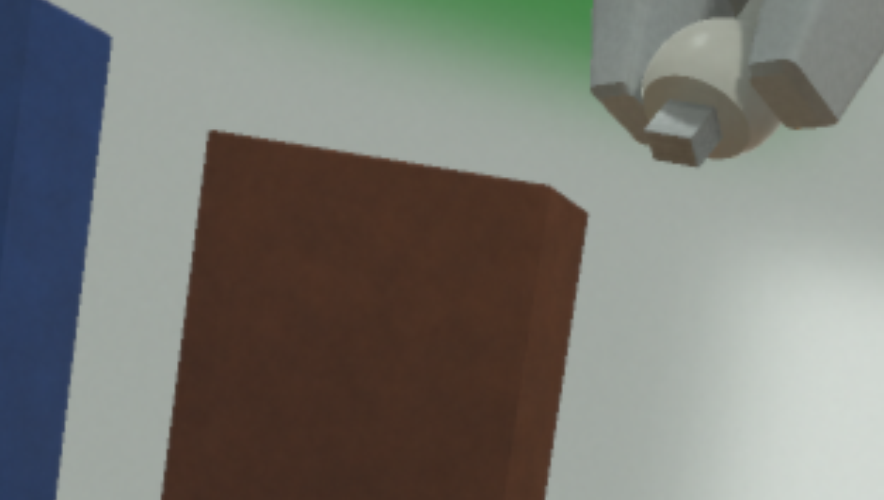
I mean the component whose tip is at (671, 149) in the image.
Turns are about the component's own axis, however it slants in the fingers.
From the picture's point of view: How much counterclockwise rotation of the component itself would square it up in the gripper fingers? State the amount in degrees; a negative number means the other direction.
16
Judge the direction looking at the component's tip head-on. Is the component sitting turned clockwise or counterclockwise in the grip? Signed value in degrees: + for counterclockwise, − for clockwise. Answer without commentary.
-16
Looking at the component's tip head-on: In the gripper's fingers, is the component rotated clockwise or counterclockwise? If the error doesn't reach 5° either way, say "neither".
Clockwise
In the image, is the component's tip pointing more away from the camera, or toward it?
Toward
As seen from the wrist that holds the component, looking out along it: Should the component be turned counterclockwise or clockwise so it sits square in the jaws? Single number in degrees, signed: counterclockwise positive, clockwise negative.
-16
